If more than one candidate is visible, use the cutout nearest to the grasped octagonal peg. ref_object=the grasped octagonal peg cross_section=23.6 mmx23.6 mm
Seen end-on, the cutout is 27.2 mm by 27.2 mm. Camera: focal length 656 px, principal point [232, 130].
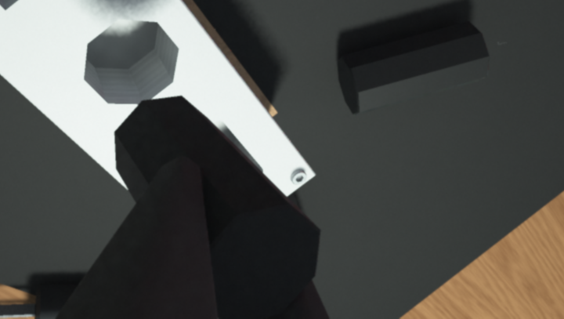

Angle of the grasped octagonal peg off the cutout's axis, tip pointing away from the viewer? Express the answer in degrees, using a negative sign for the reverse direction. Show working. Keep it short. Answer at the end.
Tip at [161, 142]
50 mm back along its center line: [250, 254]
If it were straight, that would be at [228, 287]
The difference has a component of 17.2 px toward the viewer
At about 3.74 px/mm, that's 17.2 / 3.74 = 4.6 mm
Its tail end leans asin(4.6 / 50) = 5° that way, so its tip points away from the viewer
Final answer: 5
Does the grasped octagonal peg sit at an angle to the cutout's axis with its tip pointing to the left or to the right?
left
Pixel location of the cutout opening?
[132, 63]
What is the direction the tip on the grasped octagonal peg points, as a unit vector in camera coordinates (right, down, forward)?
[-0.41, -0.39, 0.83]
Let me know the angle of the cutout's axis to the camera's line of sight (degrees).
28°
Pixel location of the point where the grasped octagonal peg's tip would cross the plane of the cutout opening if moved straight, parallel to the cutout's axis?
[127, 65]
